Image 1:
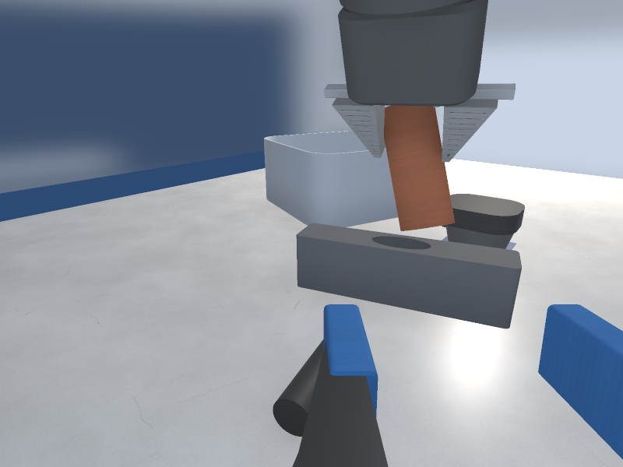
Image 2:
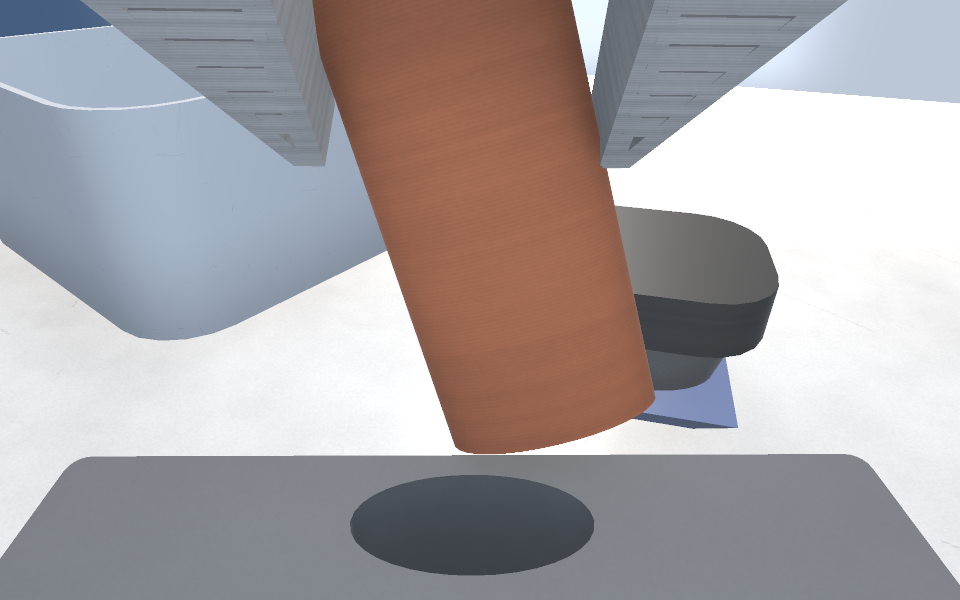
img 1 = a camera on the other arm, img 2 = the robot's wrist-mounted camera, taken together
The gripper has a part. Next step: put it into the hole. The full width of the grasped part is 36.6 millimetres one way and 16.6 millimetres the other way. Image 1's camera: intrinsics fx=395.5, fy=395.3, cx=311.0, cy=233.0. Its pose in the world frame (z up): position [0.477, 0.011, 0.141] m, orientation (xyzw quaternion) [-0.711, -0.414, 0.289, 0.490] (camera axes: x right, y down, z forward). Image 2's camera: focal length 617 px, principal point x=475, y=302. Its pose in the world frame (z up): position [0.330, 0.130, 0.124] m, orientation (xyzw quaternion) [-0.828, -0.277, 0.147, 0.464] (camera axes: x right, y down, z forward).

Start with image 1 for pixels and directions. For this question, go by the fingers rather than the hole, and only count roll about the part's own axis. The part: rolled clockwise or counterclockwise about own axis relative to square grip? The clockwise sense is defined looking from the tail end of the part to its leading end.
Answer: clockwise

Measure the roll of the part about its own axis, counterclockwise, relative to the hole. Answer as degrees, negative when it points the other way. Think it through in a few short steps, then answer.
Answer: Across its leading end, its midline runs from x=401, y=230 to x=454, y=222
Matched to the hole, that would run from x=401, y=230 to x=454, y=222
So it's rolled about 0°
So: 0

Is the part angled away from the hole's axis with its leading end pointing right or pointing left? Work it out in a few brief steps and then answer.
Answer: Leading end at x=427, y=226
50 mm back along its center line: x=414, y=154
If it were straight, that would be at x=434, y=153
The difference has a component of 20.0 px left
At about 1.56 px/mm, that's 20.0 / 1.56 = 12.8 mm
Its tail end leans asin(12.8 / 50) = 15° that way, so its leading end points right
So: right

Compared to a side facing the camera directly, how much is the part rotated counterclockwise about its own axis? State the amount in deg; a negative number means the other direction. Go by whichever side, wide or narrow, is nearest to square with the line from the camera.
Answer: -9

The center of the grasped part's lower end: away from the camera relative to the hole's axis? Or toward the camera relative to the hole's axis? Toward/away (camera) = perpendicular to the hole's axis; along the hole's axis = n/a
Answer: away

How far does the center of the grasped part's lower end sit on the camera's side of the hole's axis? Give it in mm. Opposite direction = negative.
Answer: -13.3

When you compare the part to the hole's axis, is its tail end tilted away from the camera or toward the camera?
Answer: away

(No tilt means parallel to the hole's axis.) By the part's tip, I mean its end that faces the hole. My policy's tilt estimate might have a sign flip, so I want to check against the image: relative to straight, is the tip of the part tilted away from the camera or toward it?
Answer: The tip is tilted toward the camera.
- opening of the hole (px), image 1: x=400, y=242
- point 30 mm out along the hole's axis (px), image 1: x=404, y=199
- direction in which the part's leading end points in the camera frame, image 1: [0.19, 0.98, 0.05]
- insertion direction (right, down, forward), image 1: [0.00, 0.94, 0.35]
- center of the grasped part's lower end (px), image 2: x=552, y=418
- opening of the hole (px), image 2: x=472, y=521
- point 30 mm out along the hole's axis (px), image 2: x=474, y=375
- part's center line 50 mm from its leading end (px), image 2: x=474, y=140
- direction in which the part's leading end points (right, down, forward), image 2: [0.28, 0.90, 0.33]
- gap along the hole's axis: 8.0 mm
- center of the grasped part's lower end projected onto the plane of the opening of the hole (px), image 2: x=549, y=451
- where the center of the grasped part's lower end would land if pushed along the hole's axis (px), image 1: x=425, y=237

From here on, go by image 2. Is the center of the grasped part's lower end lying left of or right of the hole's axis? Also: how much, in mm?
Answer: right, 12.4 mm
